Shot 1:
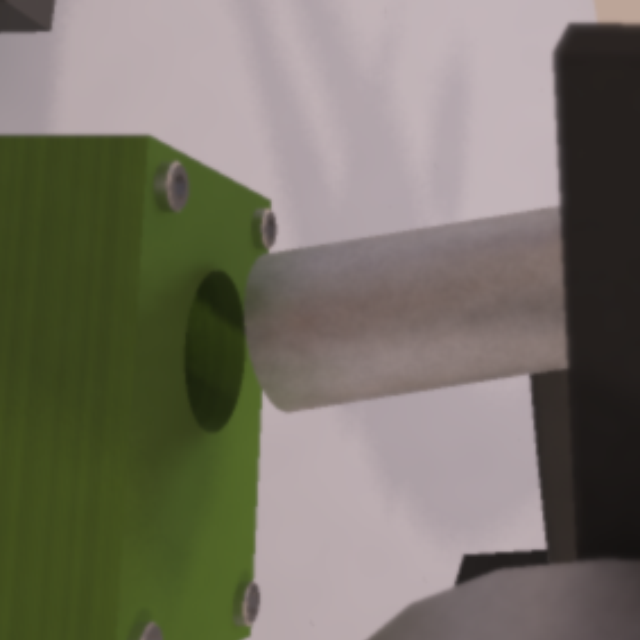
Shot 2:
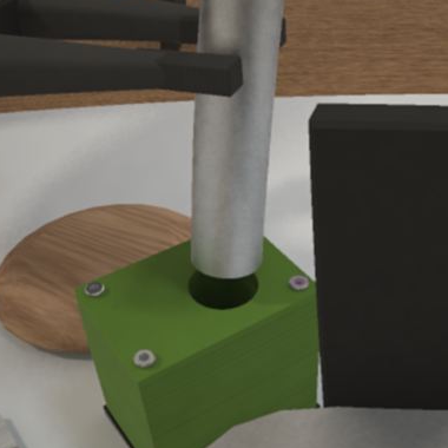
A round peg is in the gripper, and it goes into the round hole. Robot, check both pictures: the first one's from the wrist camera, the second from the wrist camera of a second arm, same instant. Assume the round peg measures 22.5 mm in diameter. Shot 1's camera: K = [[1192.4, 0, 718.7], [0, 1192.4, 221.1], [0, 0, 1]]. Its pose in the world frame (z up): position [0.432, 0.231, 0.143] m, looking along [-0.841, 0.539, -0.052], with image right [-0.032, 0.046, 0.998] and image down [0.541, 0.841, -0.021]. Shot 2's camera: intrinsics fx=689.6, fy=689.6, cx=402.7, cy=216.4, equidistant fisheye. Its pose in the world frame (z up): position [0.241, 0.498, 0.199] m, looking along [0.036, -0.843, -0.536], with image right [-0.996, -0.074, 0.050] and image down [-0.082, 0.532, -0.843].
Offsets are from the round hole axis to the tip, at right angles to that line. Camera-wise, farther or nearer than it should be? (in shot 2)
Farther

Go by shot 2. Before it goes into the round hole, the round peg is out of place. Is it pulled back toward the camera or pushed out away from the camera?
Pushed out

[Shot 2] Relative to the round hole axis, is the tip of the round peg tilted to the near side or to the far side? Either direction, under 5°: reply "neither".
Near side

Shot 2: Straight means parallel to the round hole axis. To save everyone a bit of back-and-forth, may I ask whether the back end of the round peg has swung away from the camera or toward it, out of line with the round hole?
Away

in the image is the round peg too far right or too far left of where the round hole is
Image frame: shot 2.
too far right

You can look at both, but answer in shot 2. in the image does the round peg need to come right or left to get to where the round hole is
left

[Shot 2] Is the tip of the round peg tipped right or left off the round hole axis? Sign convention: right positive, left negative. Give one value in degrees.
-4

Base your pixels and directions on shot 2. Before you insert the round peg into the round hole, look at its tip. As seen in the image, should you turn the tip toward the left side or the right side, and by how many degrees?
The right side, 4 degrees
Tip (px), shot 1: [280, 332]
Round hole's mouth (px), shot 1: [217, 350]
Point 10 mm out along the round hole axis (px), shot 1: [289, 350]
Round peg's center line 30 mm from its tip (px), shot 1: [490, 298]
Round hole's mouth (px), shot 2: [223, 284]
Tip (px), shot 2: [226, 258]
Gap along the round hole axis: 9.0 mm
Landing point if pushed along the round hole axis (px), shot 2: [227, 279]
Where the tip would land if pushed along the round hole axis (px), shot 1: [215, 333]

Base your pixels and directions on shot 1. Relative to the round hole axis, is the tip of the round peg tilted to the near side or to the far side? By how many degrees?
Far side, 5°

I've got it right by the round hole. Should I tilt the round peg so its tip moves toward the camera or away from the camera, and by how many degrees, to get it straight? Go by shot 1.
Tip toward the camera, 5°

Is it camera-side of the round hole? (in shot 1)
Yes.
